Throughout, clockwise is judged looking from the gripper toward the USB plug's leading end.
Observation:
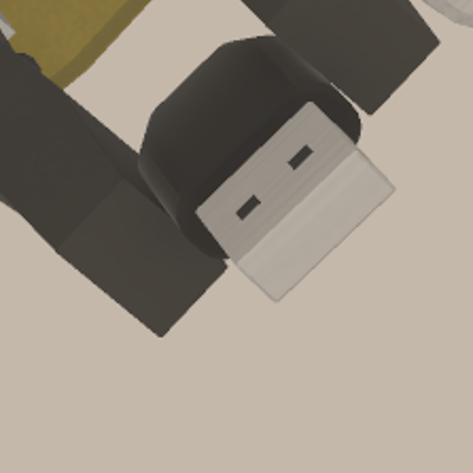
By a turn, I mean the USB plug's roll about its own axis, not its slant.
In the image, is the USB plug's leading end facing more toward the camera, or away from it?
Toward
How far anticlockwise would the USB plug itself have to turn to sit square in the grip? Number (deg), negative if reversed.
-3
